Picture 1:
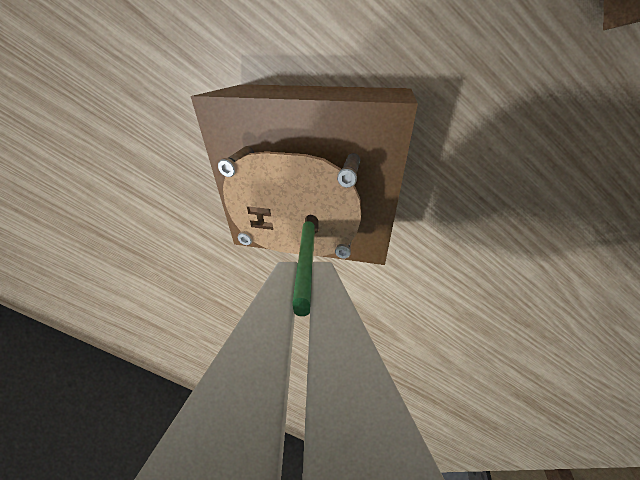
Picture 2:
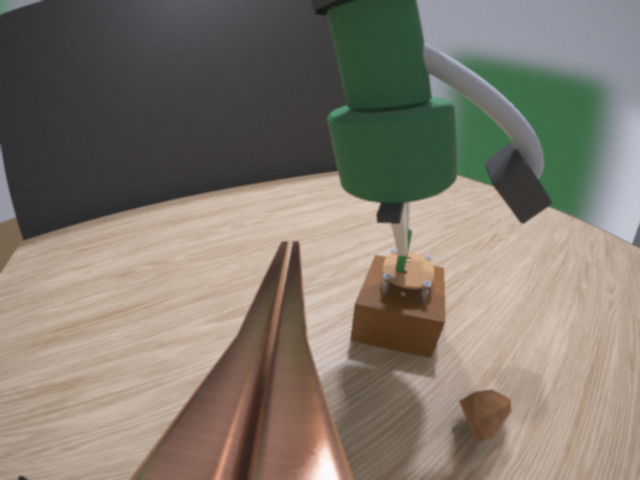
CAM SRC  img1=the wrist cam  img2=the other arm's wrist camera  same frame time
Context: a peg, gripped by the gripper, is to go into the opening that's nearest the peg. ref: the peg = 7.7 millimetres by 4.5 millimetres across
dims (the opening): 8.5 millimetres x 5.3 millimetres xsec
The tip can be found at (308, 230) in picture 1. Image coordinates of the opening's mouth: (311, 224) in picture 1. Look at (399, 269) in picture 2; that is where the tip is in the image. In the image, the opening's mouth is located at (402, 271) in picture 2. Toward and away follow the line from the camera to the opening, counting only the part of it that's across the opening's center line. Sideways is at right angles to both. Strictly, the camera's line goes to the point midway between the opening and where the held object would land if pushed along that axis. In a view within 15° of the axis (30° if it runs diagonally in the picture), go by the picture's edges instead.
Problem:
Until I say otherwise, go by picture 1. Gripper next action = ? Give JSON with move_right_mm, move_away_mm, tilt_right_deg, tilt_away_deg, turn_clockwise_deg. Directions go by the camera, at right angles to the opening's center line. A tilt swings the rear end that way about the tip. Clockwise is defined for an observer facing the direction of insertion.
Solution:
{"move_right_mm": 0.2, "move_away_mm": -2.5, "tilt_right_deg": -11, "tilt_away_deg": 5, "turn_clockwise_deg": 0}
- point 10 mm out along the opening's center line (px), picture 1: (304, 239)
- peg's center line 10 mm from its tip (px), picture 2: (401, 259)
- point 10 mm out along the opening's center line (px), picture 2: (404, 260)
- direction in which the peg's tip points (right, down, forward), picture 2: [0.04, 0.79, 0.61]
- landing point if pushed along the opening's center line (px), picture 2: (399, 270)
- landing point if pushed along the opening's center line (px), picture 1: (309, 229)
